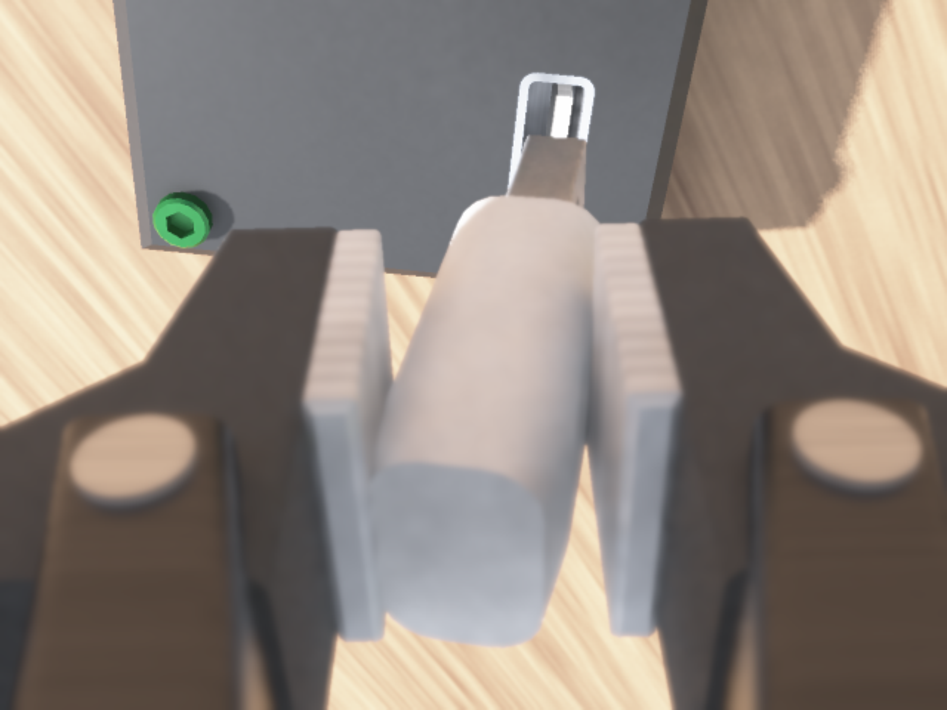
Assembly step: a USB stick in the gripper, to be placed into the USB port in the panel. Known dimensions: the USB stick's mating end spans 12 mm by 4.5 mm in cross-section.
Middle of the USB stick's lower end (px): (555, 205)
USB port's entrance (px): (549, 146)
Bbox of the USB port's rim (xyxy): [514, 80, 586, 208]
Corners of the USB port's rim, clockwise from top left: (529, 80), (586, 85), (567, 208), (514, 203)
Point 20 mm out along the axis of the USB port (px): (550, 256)
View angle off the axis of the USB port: 26°
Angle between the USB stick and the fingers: 11°
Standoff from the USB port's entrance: 19.3 mm
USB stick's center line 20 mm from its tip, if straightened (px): (558, 358)
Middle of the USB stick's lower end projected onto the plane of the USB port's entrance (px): (553, 105)
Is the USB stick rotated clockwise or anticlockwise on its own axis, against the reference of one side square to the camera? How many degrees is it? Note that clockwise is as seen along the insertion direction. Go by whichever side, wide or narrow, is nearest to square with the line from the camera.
13° anticlockwise
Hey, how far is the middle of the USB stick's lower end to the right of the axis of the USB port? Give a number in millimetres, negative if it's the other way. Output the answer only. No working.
0.5
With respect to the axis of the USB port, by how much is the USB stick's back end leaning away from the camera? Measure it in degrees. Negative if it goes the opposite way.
1
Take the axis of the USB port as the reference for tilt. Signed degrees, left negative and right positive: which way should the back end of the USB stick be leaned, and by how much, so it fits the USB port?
+8°
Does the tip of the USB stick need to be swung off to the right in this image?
No.
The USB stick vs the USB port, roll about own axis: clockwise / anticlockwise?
Anticlockwise
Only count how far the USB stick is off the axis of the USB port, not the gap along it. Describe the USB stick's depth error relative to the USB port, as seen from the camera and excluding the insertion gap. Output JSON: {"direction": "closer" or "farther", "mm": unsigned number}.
{"direction": "closer", "mm": 4.2}
